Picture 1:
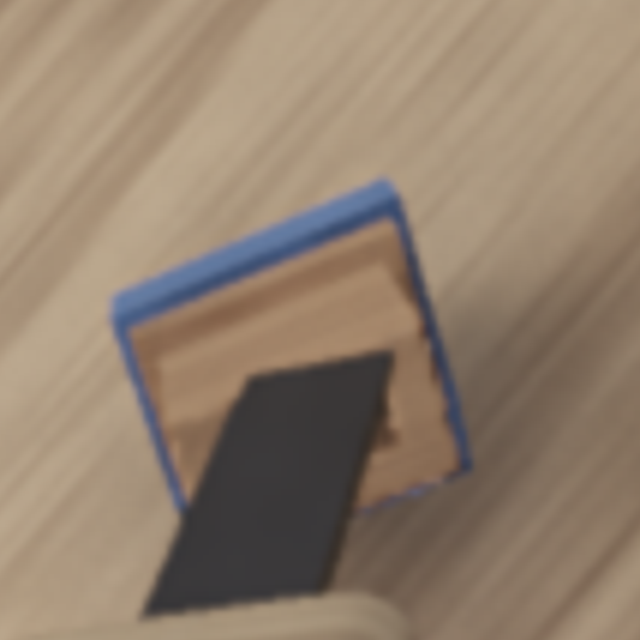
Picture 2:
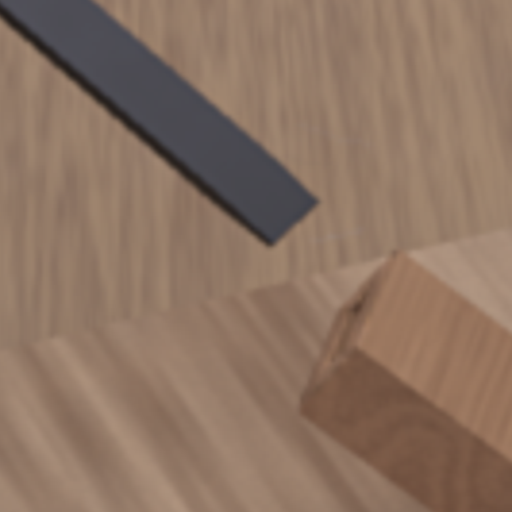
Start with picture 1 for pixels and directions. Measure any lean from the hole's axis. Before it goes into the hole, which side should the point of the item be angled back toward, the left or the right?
It should be angled back toward the left.
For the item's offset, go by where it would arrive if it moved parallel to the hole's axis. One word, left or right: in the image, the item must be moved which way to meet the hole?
right
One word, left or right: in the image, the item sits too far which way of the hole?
left
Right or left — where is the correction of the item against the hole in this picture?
Right
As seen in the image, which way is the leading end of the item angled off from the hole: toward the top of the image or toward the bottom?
top
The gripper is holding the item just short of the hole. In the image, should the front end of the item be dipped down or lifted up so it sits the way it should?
down
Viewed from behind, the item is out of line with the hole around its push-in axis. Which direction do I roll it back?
Counterclockwise
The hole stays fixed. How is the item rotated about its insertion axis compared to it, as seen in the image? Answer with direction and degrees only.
clockwise 8.6 degrees
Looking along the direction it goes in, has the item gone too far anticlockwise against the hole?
No
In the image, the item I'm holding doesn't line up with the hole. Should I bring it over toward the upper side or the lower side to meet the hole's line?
lower
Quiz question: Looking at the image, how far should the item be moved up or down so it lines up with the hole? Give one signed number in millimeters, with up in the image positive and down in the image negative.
-8.5 mm
